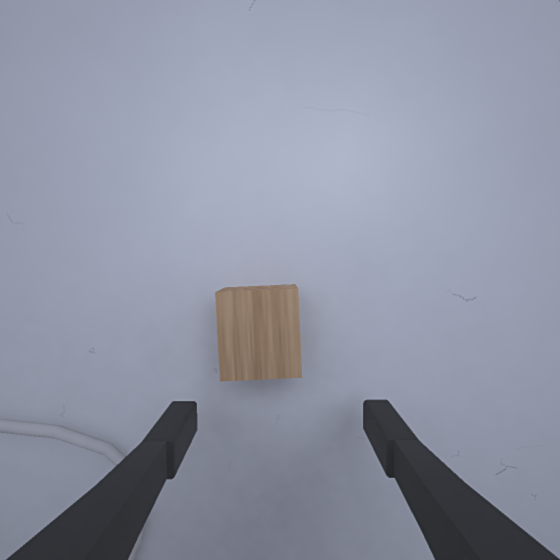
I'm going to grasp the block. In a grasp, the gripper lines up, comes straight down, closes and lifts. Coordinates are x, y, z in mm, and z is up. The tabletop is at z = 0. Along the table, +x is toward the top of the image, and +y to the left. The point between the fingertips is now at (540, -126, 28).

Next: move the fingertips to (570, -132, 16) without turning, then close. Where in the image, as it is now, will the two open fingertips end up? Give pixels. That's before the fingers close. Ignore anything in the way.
(216, 335) and (371, 334)

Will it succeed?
Yes.
